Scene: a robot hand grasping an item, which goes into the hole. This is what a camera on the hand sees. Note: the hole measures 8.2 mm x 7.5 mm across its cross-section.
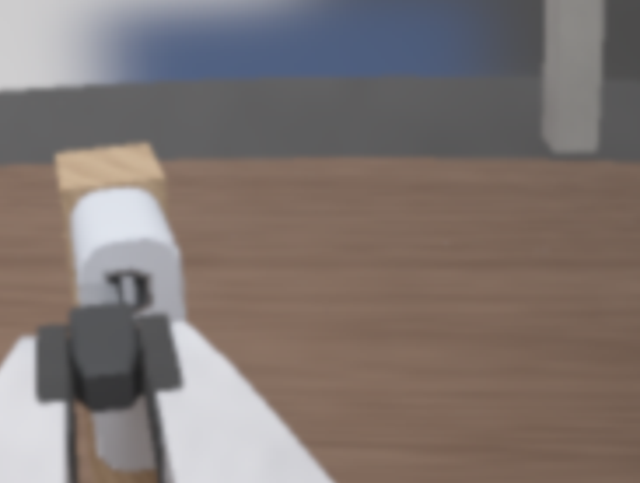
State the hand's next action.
Shift the item 6 mm right. Then push it straight in.
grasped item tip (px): [99, 300]
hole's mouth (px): [129, 292]
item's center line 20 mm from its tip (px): [105, 350]
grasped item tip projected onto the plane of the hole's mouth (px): [98, 297]
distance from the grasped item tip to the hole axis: 6 mm
